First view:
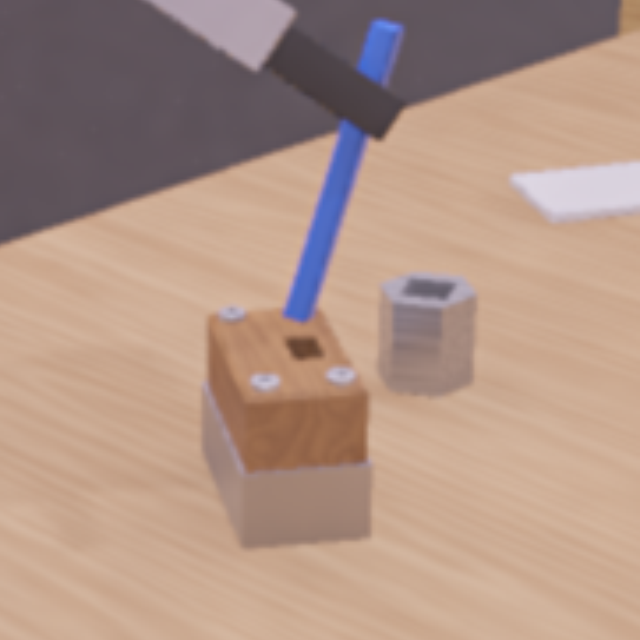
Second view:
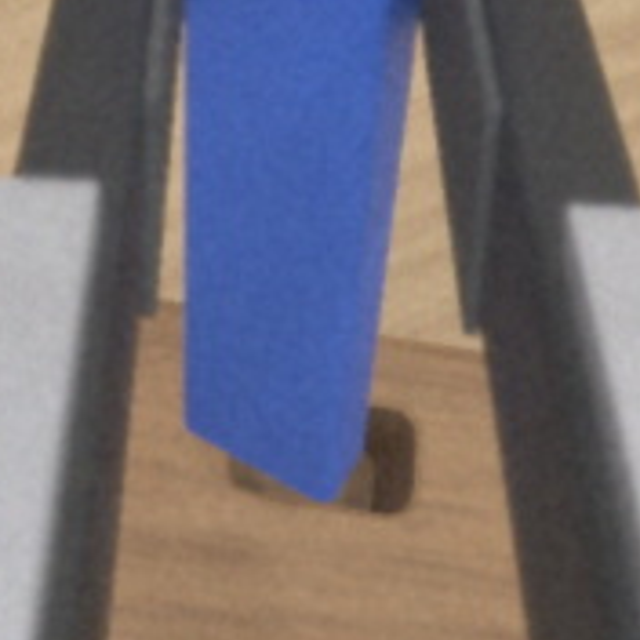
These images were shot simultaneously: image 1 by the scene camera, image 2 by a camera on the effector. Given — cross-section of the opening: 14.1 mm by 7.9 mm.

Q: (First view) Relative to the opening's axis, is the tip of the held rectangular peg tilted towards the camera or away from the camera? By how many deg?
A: Towards, 13°

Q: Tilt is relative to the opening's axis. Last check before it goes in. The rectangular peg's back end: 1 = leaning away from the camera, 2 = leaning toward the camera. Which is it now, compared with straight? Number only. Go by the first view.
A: 1

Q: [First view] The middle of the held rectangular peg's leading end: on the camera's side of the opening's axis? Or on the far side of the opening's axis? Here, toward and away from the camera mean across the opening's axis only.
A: Far side

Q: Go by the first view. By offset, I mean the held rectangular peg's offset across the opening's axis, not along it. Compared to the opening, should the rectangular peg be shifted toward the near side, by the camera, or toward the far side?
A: Toward the near side, 4.6 mm.

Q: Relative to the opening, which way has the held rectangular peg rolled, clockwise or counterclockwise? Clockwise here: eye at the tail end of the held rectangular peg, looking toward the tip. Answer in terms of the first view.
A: Clockwise

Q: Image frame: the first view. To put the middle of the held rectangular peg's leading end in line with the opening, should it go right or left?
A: Right

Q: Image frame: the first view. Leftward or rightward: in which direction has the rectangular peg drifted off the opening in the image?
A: Leftward

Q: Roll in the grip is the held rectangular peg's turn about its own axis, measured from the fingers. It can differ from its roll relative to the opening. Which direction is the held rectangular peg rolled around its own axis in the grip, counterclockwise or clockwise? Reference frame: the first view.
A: Clockwise
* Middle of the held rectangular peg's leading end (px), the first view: (297, 317)
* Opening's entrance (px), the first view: (304, 347)
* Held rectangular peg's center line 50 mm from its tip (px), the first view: (359, 117)
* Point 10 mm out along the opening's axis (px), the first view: (305, 308)
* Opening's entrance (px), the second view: (324, 449)
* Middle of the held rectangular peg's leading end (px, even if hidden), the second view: (272, 435)
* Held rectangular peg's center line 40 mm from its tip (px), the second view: (294, 88)
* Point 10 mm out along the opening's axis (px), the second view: (349, 426)
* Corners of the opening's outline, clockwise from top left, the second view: (238, 381), (419, 411), (413, 518), (227, 487)
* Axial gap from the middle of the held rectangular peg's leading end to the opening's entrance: 0.59 cm
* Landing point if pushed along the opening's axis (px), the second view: (260, 449)
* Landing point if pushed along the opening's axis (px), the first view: (297, 339)

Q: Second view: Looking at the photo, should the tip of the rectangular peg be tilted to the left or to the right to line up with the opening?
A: To the left.
